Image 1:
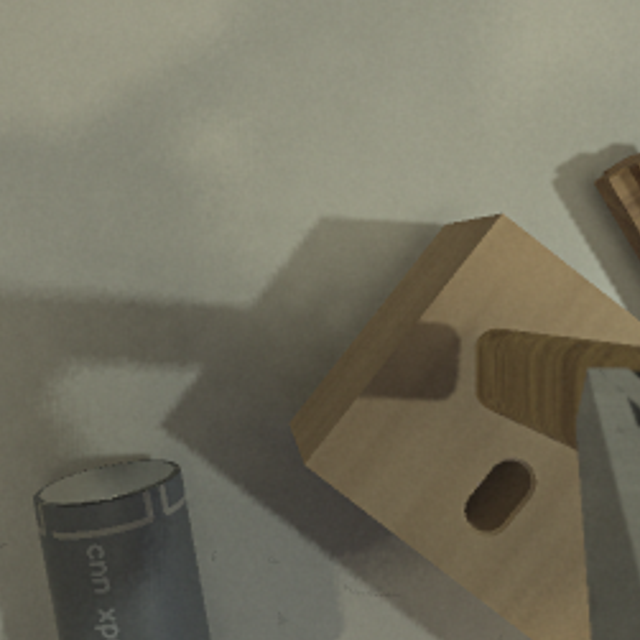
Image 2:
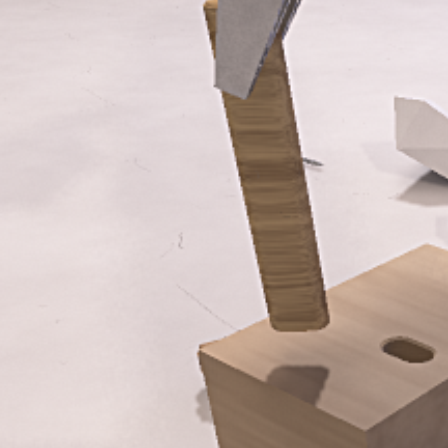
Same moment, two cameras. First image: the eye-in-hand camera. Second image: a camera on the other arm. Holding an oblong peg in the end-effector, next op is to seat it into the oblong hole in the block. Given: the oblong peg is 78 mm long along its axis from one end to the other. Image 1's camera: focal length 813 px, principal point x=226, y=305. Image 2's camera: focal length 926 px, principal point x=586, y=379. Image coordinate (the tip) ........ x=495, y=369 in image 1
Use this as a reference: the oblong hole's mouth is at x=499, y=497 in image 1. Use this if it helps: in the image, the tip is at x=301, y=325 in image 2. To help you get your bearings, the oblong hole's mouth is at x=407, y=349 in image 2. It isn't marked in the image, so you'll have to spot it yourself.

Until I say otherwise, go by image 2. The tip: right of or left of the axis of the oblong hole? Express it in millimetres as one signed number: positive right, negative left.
-26.1
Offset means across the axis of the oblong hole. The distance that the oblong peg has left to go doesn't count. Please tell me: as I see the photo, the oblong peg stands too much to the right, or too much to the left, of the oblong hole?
Too much to the left
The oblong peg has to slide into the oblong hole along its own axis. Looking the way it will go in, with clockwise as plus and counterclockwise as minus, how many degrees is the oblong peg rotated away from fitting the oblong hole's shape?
-38°
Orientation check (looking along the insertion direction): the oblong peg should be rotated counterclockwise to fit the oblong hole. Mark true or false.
False
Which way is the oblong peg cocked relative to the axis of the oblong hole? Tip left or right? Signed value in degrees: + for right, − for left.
2
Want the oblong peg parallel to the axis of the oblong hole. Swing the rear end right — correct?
yes
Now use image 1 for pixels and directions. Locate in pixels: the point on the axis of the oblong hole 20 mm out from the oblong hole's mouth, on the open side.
x=538, y=531
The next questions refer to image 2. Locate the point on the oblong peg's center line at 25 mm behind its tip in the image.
x=283, y=234
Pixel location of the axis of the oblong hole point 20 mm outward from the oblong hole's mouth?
x=403, y=281
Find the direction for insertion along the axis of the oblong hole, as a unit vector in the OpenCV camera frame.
[-0.04, 0.85, 0.53]
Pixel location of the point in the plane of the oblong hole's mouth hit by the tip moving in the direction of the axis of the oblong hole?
x=305, y=357
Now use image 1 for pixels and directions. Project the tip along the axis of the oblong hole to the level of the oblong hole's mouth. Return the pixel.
x=479, y=362
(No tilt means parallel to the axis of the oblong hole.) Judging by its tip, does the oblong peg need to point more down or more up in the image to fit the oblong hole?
up
